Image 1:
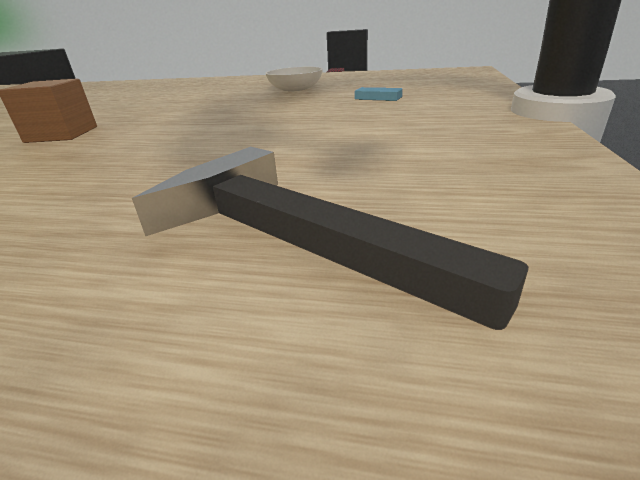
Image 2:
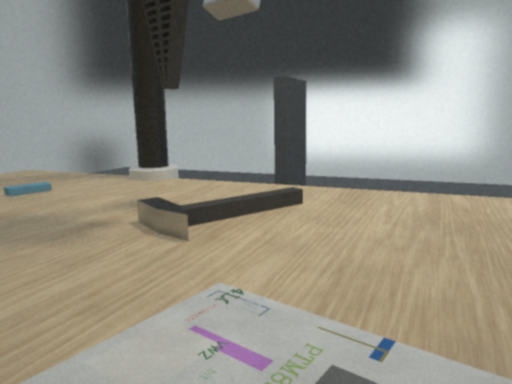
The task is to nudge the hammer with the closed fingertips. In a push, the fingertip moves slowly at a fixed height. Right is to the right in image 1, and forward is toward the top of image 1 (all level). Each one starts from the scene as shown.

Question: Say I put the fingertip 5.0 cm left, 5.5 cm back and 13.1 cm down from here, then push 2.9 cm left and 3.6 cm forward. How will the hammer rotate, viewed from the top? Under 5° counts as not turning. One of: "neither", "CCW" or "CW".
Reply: CW

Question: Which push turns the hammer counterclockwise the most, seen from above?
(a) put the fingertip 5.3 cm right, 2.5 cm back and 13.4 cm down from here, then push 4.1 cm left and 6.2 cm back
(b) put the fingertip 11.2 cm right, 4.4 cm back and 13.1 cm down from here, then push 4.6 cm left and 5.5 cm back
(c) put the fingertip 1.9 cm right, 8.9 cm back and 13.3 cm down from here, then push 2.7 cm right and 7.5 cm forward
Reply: (c)
